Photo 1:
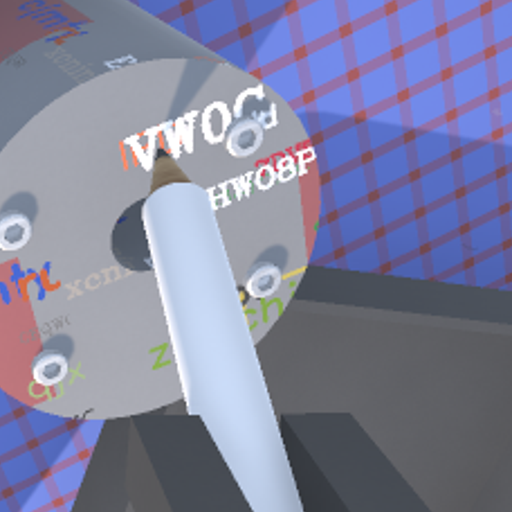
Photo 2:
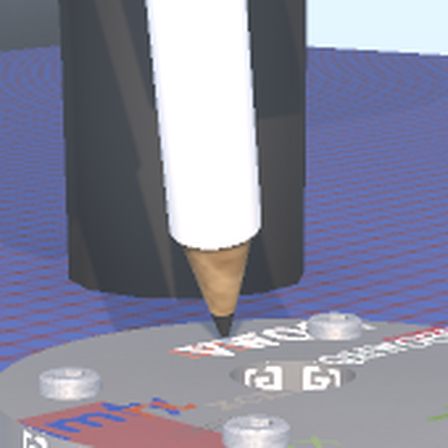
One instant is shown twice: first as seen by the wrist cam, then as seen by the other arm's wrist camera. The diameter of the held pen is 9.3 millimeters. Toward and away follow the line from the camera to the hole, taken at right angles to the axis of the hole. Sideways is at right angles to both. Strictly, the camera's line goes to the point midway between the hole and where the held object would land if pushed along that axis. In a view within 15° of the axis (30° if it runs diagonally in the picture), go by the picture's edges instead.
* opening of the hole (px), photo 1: (149, 234)
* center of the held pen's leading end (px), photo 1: (160, 149)
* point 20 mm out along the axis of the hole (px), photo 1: (210, 293)
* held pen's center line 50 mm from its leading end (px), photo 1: (231, 415)
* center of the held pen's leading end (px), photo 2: (224, 335)
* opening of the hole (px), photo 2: (292, 374)
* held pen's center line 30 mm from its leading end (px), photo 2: (202, 69)
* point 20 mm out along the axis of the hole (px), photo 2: (295, 171)
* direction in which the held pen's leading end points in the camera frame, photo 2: [0.10, 0.74, 0.67]
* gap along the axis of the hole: 1 mm
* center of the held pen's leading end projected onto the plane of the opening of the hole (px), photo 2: (224, 347)
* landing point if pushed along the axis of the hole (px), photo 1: (156, 146)
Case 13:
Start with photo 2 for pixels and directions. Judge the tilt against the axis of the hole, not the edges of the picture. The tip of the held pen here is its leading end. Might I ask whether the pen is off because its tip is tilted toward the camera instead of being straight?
No
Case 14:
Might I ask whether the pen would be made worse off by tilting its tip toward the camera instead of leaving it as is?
No
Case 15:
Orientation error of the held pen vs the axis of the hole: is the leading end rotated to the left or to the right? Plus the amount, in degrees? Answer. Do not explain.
right, 4.0°
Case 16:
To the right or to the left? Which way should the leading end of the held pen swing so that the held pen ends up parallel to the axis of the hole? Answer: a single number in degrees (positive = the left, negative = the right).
4.0
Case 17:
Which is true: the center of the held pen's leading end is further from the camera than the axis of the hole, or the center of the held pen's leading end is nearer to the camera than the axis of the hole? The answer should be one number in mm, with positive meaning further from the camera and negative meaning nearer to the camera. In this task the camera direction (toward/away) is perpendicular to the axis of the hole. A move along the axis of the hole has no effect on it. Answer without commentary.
12
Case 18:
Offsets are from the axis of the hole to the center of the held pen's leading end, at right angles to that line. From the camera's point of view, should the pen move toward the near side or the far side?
Toward the near side.
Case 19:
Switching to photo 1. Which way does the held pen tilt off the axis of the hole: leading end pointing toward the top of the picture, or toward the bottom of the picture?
up
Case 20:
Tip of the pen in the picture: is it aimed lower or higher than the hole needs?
higher
